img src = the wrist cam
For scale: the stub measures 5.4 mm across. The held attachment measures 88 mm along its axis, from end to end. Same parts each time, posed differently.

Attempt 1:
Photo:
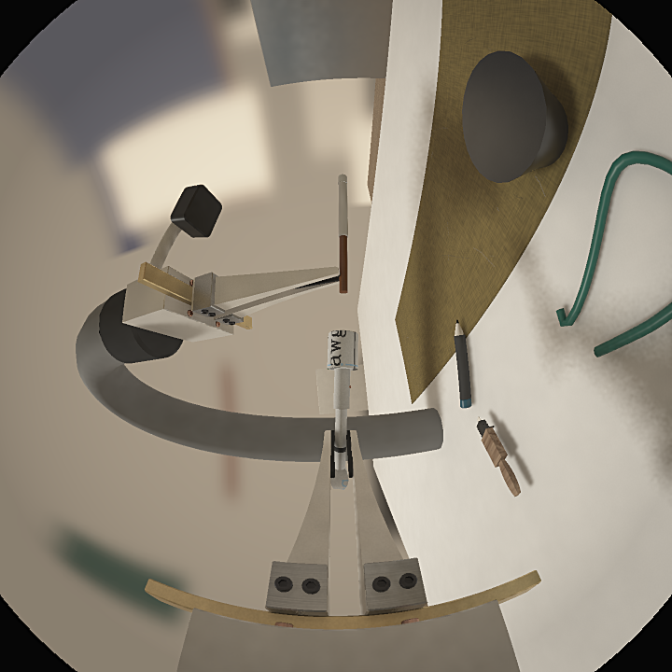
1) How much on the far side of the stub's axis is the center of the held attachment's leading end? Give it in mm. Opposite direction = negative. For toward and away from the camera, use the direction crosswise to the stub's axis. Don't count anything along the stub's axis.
-3.5

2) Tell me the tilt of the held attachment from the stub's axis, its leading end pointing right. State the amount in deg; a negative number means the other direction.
1

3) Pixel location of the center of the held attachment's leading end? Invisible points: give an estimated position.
(343, 333)

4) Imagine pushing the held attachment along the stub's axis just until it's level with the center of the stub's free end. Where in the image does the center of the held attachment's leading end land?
(343, 290)

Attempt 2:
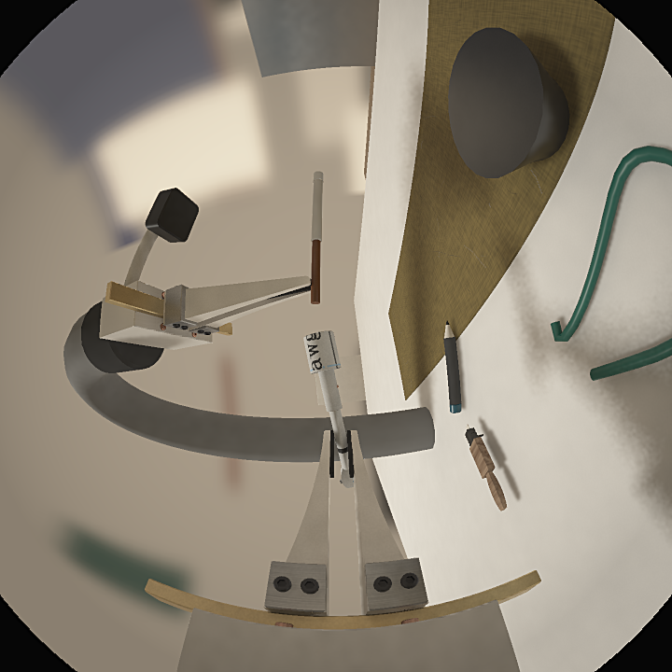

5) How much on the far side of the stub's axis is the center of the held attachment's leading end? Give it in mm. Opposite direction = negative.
0.8

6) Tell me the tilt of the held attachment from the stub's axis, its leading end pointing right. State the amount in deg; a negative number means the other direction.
-12

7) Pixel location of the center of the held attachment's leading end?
(318, 334)

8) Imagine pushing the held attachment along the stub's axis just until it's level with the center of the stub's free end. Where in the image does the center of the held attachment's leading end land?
(318, 303)

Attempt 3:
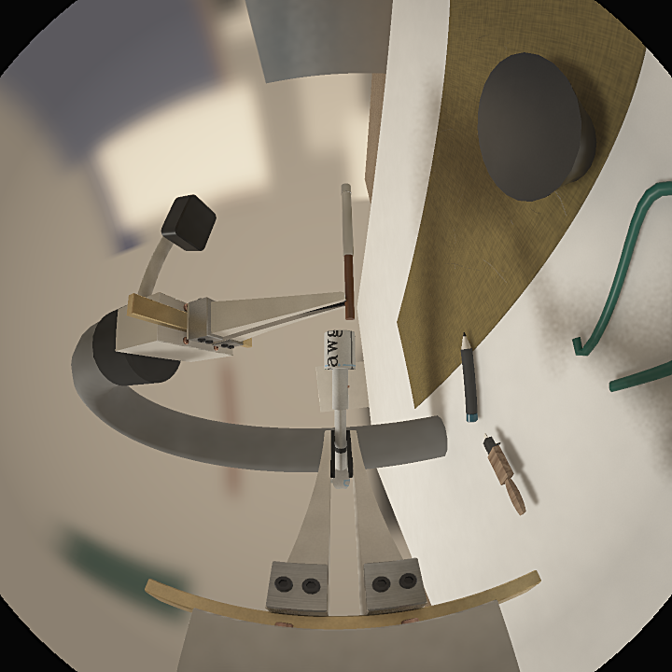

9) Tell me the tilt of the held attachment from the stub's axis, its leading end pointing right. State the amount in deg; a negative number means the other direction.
0

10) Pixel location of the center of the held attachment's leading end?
(339, 332)

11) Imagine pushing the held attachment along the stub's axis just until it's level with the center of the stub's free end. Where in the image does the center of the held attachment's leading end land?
(339, 319)

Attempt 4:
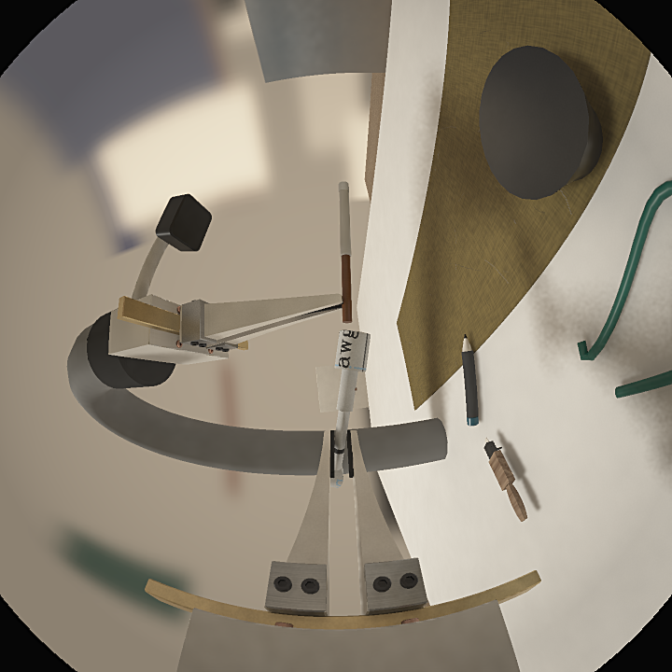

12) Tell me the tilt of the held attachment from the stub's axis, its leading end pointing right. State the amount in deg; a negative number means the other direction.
9

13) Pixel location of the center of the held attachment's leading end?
(355, 332)

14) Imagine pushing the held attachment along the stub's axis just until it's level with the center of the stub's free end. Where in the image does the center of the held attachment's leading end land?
(354, 322)

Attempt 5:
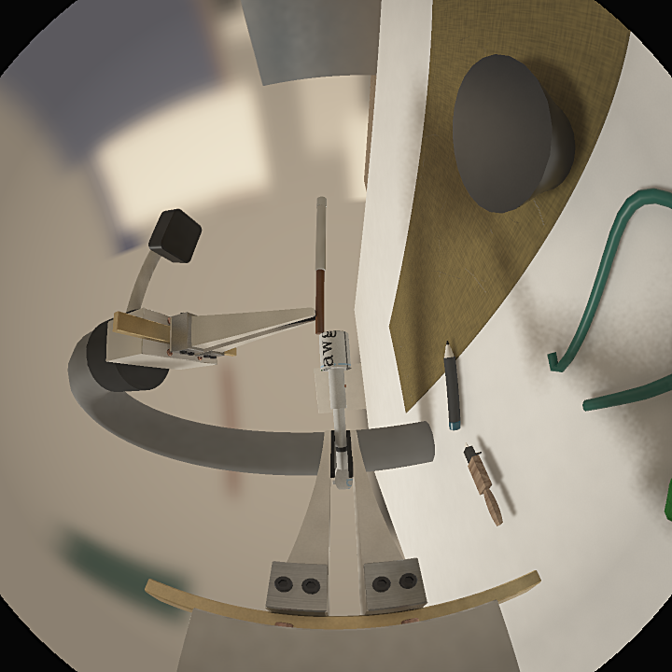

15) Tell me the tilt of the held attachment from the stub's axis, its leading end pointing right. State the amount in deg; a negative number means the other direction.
-3

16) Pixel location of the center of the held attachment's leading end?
(333, 334)

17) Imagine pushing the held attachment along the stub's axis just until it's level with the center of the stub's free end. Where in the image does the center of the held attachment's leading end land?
(333, 333)

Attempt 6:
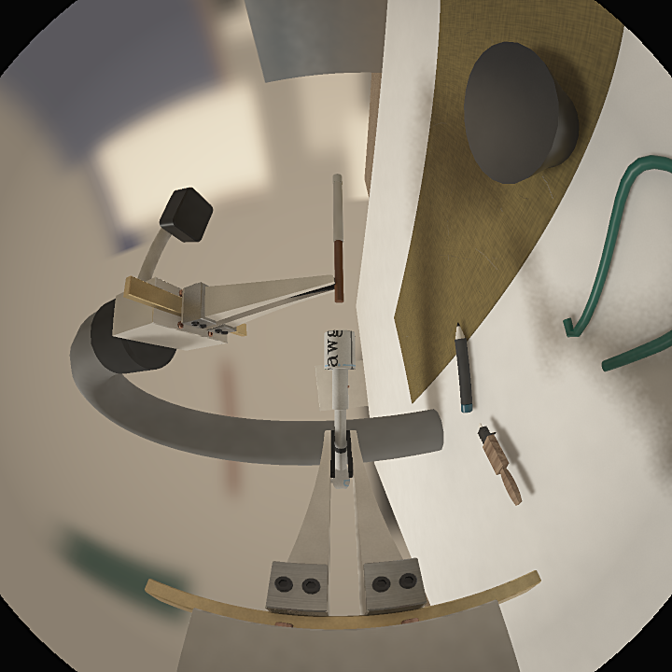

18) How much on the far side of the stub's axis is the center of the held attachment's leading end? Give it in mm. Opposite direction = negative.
0.0

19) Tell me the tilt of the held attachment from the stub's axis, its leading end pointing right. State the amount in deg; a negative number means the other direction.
0

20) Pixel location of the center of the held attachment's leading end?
(339, 332)

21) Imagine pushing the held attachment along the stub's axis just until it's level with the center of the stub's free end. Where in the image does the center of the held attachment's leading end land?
(339, 301)

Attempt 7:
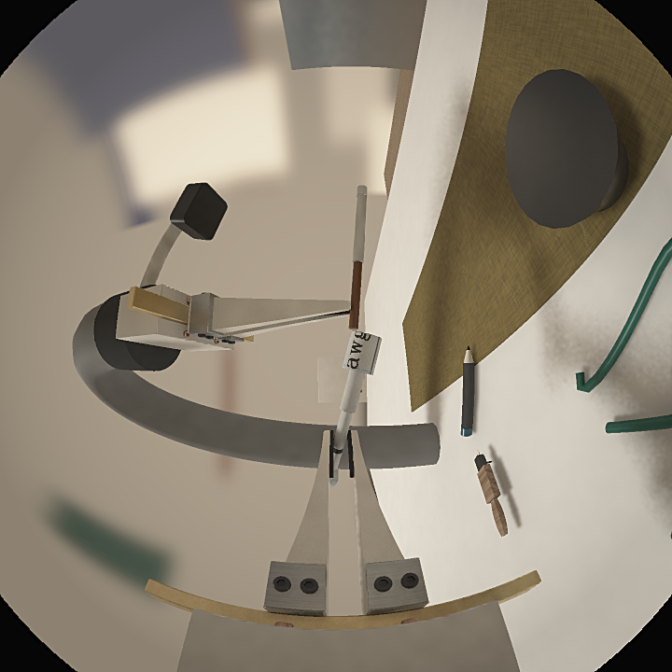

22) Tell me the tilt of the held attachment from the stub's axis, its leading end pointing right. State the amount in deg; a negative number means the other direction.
10

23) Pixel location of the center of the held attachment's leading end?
(366, 335)

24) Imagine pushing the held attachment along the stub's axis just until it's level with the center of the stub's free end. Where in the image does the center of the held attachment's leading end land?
(367, 329)

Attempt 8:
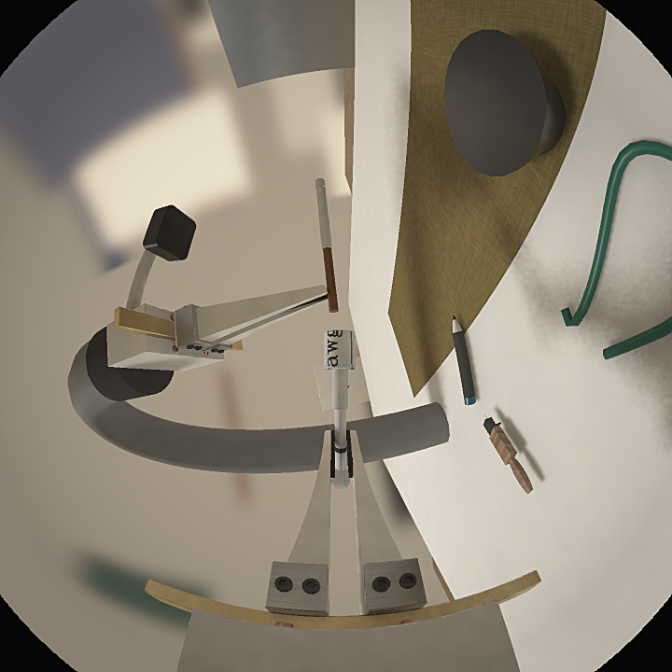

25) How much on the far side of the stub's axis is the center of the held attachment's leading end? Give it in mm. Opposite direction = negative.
1.3

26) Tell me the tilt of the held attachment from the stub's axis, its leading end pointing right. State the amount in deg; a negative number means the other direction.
6

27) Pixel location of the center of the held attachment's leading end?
(339, 332)

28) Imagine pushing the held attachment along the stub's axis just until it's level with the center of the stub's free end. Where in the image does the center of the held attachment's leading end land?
(337, 311)
